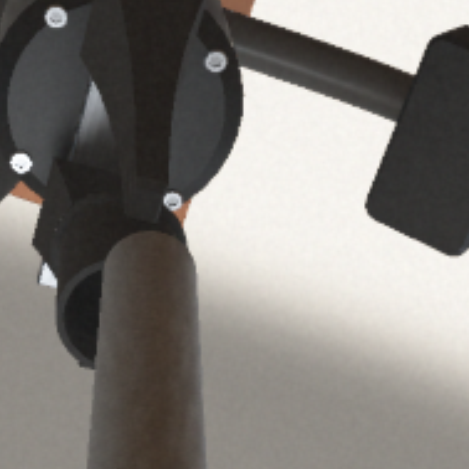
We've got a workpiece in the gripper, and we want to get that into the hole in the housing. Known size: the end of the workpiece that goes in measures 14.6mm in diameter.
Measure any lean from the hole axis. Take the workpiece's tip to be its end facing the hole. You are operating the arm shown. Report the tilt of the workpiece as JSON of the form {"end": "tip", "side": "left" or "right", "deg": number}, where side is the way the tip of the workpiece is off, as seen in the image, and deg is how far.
{"end": "tip", "side": "right", "deg": 2}
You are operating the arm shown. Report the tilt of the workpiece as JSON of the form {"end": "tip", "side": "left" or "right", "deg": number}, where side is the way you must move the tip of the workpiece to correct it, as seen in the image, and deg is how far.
{"end": "tip", "side": "left", "deg": 2}
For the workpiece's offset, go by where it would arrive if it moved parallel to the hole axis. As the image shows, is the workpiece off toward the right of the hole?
Yes
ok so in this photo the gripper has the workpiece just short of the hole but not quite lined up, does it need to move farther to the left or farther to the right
farther to the left
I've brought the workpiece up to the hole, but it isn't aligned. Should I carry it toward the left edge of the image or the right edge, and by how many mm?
The left edge, 4.9 mm
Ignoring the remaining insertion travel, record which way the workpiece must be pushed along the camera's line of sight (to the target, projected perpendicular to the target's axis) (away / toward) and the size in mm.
Away, 9.5 mm
